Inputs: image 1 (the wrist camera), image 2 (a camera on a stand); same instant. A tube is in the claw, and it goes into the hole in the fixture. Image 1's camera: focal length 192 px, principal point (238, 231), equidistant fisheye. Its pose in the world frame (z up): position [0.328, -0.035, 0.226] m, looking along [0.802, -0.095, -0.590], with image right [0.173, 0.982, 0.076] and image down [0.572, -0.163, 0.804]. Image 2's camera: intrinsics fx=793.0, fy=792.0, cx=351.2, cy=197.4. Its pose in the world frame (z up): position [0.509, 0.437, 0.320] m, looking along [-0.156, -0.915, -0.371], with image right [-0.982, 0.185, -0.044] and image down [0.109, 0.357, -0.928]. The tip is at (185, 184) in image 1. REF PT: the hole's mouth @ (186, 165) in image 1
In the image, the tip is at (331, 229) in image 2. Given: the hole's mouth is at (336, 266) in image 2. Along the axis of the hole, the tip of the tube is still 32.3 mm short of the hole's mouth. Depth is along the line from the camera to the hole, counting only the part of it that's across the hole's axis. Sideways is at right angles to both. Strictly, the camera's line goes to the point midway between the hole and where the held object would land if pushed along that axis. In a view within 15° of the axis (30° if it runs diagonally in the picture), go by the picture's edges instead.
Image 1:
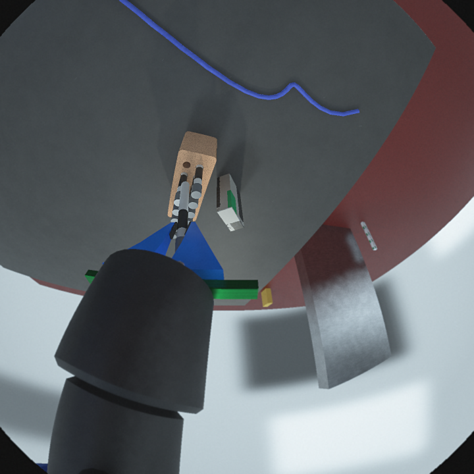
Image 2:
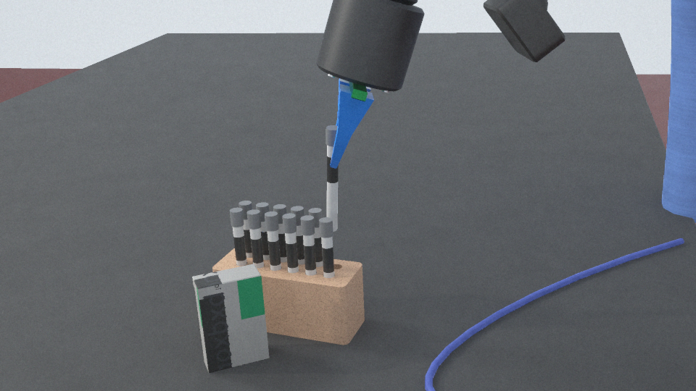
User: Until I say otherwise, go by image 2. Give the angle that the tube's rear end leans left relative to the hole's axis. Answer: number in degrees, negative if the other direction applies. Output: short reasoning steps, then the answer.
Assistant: Tip at (331, 229)
50 mm back along its center line: (332, 168)
If it were straight, that would be at (328, 165)
The difference has a component of 4.2 px right
At about 1.4 px/mm, that's 4.2 / 1.4 = 3.0 mm
Its rear end leans asin(3.0 / 50) = 3° that way, so its tip points left
Answer: -3
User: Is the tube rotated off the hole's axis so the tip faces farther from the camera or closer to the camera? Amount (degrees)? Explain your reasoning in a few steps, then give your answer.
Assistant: If it were straight, the tube would be seen about 66° from end-on
It's seen about 61° from end-on
Its rear end leans 66 - 61 = 5° closer to the camera, so its tip points farther from the camera
Answer: farther, 5°
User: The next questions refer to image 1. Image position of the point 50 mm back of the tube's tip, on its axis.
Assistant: (182, 221)
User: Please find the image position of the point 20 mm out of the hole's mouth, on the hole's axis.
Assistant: (184, 175)
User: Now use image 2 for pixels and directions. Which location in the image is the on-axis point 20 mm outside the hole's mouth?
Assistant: (335, 242)
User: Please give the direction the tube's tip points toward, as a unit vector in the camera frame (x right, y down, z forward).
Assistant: [-0.02, 0.89, 0.45]
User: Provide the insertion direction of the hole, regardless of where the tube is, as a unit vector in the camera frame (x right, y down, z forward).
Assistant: [0.04, 0.93, 0.37]
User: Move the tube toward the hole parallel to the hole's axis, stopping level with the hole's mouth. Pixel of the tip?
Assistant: (334, 268)
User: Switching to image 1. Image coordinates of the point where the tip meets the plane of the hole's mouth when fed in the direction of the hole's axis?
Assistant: (189, 166)
